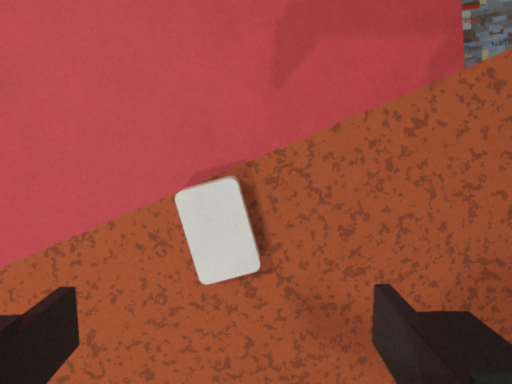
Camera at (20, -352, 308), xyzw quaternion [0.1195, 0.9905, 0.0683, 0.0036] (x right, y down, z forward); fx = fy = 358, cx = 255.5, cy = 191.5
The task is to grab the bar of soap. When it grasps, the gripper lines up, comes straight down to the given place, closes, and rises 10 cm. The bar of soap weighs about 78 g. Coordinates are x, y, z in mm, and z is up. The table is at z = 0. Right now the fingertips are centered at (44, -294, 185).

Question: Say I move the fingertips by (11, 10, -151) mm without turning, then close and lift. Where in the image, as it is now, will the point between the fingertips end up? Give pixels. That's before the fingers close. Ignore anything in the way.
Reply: (229, 237)

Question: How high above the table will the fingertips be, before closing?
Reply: 34 mm

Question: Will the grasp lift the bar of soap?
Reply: No.

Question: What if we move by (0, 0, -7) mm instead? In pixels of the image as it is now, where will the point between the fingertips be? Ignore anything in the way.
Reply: (227, 304)

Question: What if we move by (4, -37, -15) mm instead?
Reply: (195, 211)

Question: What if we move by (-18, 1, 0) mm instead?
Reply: (274, 305)

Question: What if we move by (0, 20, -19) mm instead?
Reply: (240, 334)

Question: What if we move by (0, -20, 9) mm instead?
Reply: (209, 272)
